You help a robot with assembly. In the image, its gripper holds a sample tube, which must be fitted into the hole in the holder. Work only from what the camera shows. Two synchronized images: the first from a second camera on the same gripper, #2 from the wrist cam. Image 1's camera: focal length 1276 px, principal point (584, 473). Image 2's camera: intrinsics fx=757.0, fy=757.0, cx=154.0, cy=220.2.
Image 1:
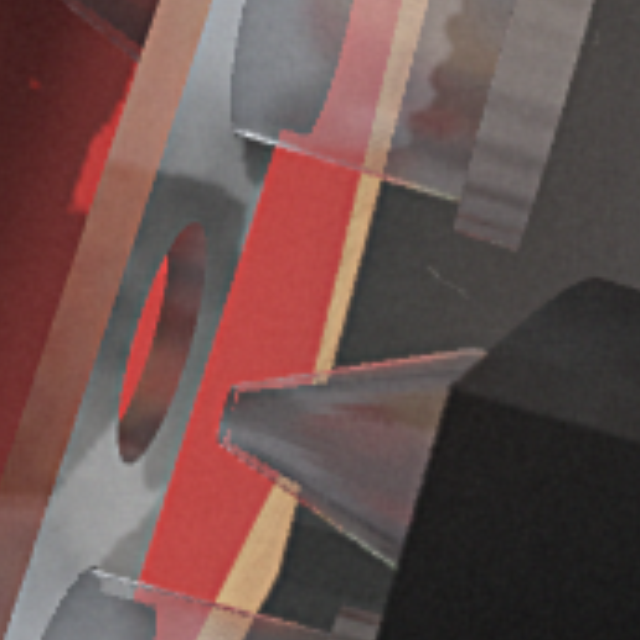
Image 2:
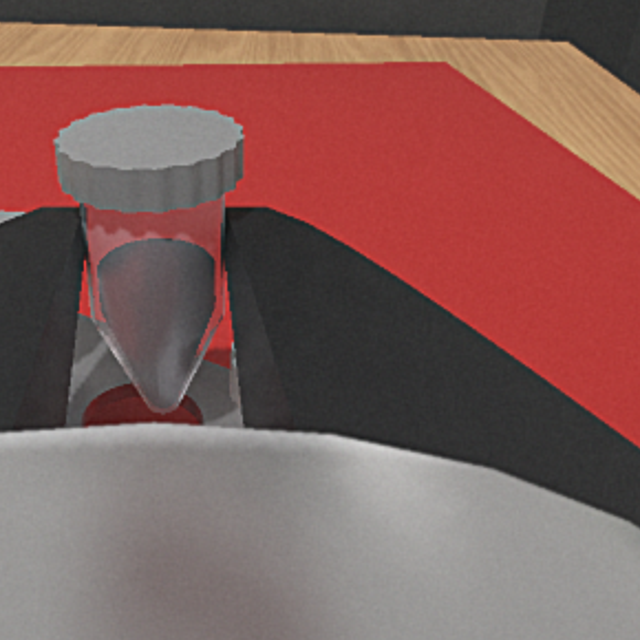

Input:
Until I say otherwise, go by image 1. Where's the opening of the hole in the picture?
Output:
(164, 344)
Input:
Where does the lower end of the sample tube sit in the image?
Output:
(226, 414)
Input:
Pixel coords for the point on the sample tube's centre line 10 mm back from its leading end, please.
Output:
(333, 439)
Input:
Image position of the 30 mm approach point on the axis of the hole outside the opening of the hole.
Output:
(474, 434)
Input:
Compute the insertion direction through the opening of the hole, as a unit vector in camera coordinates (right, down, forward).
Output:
[-0.95, -0.28, -0.12]
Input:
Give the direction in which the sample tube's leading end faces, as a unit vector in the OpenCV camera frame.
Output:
[-0.97, -0.23, -0.12]
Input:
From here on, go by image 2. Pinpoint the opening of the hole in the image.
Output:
(142, 422)
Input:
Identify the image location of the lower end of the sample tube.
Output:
(163, 402)
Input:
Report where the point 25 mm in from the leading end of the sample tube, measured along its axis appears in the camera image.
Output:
(157, 285)
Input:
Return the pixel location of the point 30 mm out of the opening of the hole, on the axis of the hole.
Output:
(141, 289)
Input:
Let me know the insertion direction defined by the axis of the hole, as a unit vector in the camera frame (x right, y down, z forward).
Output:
[0.00, 0.89, 0.46]
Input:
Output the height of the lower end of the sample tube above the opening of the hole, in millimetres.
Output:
7
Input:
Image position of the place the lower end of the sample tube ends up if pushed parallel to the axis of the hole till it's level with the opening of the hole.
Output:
(163, 433)
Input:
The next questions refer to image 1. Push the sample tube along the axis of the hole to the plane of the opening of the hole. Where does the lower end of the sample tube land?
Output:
(148, 392)
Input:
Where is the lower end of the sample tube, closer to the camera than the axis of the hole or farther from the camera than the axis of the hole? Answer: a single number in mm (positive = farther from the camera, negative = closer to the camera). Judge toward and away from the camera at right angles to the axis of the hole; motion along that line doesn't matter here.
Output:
-1
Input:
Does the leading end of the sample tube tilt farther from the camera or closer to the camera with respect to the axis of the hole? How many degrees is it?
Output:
0.2 degrees farther
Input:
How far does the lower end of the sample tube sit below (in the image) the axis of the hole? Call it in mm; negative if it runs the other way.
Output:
5
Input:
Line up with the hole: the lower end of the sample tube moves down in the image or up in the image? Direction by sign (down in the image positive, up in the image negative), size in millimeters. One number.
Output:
-5
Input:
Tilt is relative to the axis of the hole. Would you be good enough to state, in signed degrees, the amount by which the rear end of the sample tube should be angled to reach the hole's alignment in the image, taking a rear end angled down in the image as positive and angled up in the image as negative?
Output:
+2.9°
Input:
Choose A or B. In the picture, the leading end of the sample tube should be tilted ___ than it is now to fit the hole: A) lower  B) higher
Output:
B
